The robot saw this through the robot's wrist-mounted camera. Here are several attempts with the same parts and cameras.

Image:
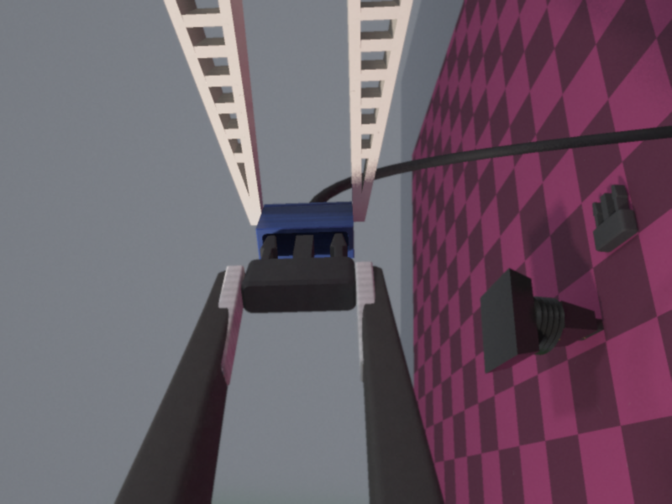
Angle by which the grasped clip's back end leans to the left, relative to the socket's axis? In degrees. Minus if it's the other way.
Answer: 0
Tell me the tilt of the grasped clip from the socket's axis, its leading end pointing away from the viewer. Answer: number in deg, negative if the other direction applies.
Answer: 0
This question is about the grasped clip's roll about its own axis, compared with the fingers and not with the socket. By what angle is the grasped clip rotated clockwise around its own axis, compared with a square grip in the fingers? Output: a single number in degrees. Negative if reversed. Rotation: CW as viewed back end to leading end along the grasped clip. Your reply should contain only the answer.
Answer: 0
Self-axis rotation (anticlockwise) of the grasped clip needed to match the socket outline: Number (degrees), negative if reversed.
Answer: 0
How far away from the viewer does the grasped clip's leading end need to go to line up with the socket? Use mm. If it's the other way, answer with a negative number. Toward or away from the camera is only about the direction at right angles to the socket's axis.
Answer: 0

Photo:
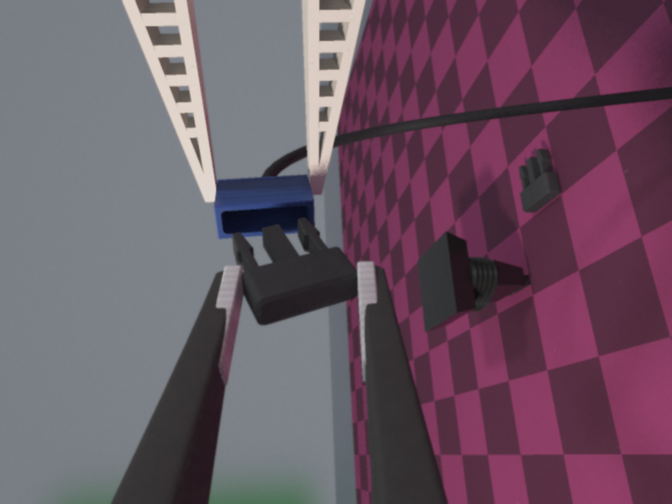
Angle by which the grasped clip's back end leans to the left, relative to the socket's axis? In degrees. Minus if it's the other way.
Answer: -18
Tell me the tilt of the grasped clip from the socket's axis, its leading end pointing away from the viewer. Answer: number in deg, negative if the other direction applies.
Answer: -9
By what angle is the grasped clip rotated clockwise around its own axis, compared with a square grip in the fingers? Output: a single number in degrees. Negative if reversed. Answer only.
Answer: 6
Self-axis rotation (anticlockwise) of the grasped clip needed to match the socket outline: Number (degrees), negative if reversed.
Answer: 1
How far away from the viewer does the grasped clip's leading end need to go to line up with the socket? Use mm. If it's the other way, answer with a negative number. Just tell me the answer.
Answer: -3

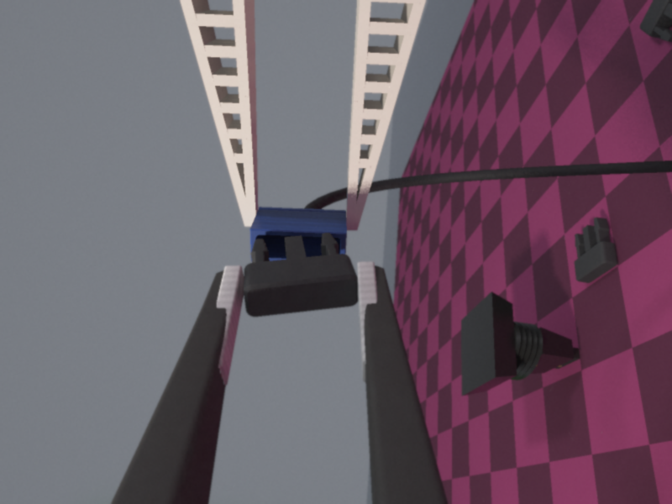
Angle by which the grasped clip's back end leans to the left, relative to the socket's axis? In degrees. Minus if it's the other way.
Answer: -9
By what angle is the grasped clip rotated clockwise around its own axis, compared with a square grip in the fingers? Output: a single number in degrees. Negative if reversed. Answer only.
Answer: 0
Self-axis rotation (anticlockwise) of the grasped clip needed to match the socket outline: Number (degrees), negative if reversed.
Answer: -4
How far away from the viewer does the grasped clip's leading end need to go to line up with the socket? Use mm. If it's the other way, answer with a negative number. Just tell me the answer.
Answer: 1

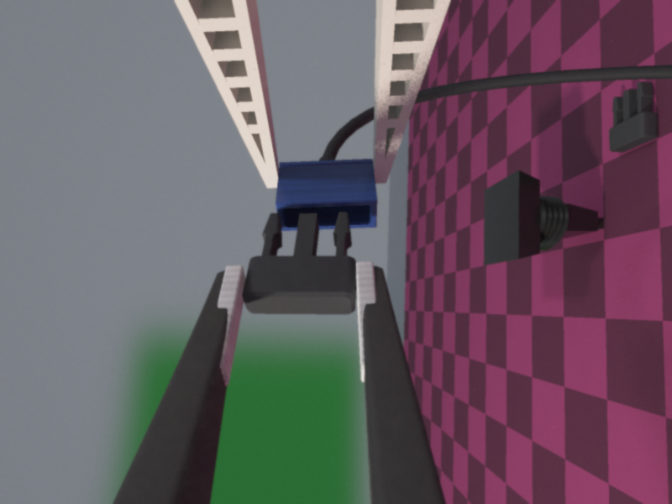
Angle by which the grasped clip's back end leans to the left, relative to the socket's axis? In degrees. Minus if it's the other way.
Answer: 5
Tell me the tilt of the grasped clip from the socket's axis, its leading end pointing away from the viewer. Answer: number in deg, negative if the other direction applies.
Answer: -4
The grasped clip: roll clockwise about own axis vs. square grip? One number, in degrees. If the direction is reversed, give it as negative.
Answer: -3
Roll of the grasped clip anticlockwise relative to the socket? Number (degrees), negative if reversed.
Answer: 3
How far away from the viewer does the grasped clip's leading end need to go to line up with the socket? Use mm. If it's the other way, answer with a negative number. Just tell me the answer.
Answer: -1

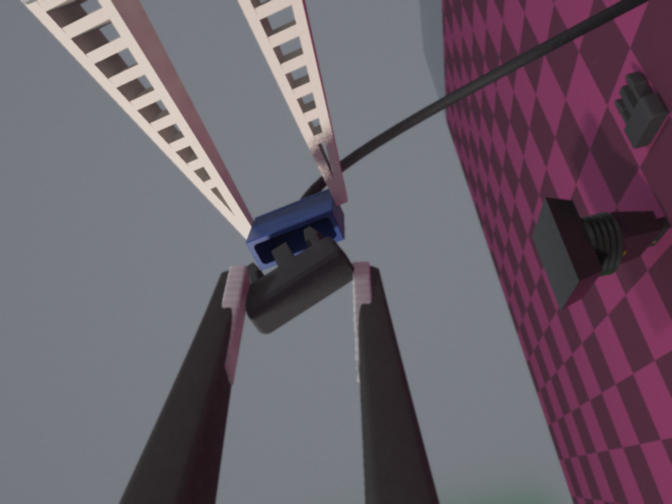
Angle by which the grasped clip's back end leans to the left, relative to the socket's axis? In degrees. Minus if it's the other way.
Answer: -13
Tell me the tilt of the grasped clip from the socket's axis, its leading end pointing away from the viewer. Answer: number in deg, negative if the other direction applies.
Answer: 11
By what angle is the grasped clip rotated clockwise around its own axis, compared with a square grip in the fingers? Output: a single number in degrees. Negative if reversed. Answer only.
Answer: -28
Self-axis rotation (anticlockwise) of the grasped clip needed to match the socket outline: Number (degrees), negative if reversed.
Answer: -6
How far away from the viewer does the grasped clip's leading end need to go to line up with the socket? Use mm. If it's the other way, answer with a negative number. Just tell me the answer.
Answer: -2
